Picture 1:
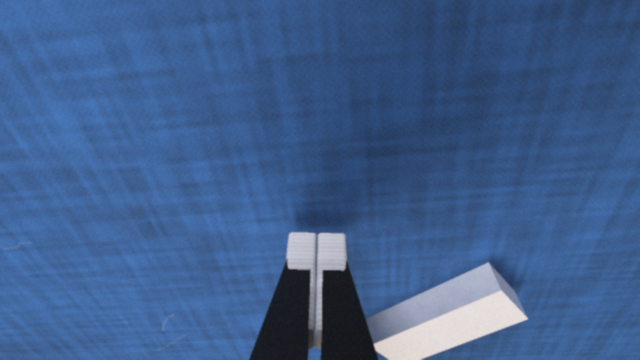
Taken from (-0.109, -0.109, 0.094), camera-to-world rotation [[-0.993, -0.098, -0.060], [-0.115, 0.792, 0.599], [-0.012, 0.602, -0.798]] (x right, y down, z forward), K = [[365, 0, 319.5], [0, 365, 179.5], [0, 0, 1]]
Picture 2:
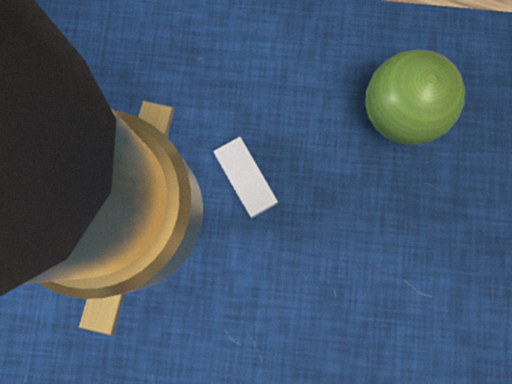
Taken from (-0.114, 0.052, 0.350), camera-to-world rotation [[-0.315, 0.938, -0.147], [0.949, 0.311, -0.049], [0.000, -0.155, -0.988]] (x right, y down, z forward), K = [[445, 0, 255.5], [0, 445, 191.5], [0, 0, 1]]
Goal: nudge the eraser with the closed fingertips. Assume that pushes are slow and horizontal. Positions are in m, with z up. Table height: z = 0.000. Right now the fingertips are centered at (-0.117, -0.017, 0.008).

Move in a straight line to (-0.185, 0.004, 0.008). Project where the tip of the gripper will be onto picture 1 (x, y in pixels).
(486, 297)

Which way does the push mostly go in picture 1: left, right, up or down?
right

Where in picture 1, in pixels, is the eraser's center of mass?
(440, 318)

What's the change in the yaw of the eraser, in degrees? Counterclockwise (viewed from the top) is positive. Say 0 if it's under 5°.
-26

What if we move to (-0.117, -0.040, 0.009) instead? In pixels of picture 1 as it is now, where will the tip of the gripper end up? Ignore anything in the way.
(325, 194)
